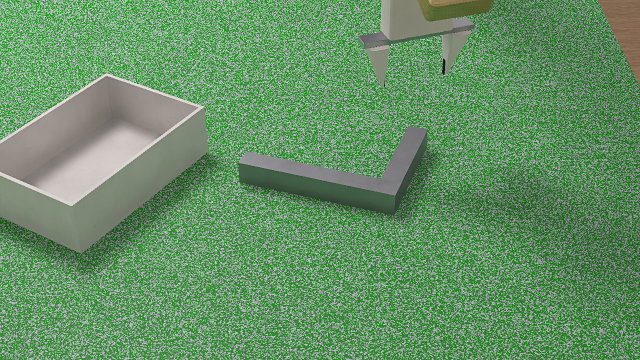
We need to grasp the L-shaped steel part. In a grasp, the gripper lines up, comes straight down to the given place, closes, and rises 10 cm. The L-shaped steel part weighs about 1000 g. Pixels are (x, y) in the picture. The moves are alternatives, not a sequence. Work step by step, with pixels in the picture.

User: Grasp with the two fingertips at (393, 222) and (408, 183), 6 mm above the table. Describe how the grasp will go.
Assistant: Way in: a finger hits the L-shaped steel part at (407, 168).
Answer: A finger hits the L-shaped steel part on the way in.

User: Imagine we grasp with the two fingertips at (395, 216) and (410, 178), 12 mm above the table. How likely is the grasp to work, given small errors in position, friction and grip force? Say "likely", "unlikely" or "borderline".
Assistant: Way in: a finger hits the L-shaped steel part at (409, 166).
Answer: unlikely
